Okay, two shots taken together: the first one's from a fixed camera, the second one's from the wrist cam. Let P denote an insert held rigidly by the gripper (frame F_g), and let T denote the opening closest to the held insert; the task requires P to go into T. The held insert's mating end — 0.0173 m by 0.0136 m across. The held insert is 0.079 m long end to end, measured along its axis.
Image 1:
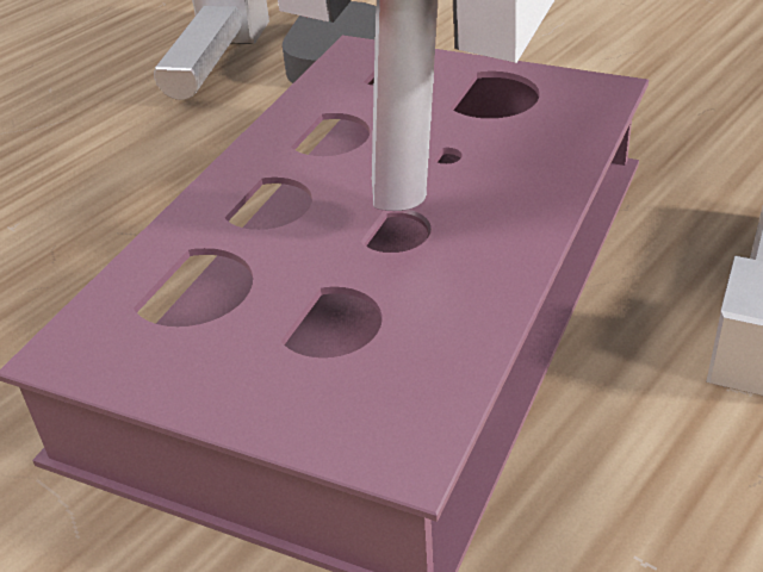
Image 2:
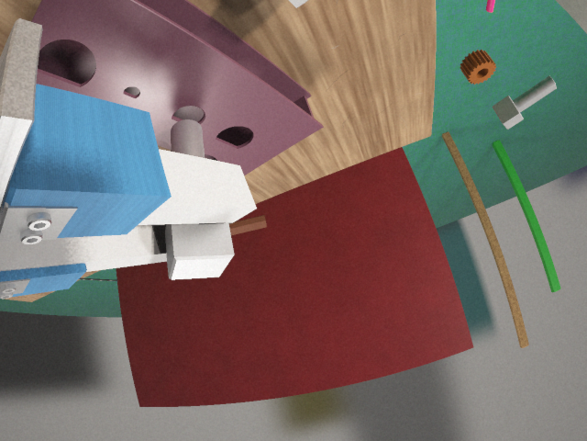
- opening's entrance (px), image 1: [393, 229]
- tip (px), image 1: [392, 194]
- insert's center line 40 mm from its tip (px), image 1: [398, 45]
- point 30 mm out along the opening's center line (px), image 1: [386, 129]
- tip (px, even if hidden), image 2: [186, 130]
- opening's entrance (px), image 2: [188, 117]
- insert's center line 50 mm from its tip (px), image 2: [192, 209]
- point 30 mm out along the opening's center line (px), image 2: [193, 161]
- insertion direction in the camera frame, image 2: [-0.25, -0.91, 0.32]
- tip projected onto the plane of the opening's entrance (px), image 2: [185, 117]
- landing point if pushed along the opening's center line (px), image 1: [394, 225]

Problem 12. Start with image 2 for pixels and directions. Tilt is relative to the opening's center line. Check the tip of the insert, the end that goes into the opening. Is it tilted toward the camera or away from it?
Away from it

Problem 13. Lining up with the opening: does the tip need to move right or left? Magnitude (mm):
right, 2.0 mm

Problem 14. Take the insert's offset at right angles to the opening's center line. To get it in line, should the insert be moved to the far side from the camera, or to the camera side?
To the far side from the camera, 0.8 mm.

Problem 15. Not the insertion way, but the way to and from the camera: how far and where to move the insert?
0.8 mm farther from the camera

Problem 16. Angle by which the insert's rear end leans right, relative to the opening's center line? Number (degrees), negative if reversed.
-2

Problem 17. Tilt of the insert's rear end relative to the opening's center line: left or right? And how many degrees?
left, 2°

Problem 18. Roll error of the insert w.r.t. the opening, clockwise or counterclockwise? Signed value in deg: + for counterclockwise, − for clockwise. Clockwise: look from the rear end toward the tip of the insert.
27

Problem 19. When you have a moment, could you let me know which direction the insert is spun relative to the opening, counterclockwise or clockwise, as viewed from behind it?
Counterclockwise
